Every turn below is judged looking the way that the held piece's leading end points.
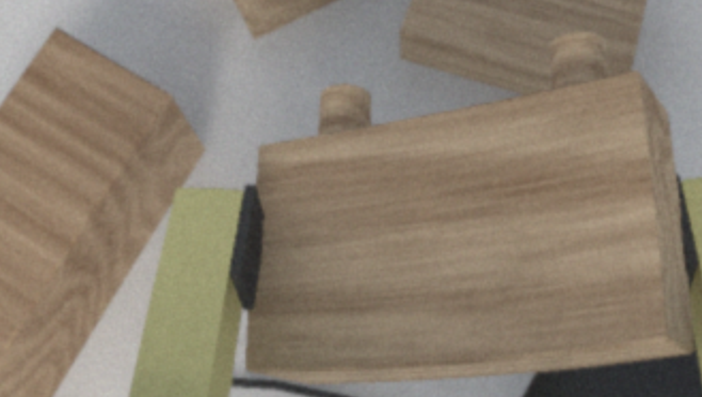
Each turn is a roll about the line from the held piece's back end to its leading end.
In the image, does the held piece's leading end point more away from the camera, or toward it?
away
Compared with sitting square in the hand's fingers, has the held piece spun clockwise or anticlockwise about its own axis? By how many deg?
24.7° anticlockwise
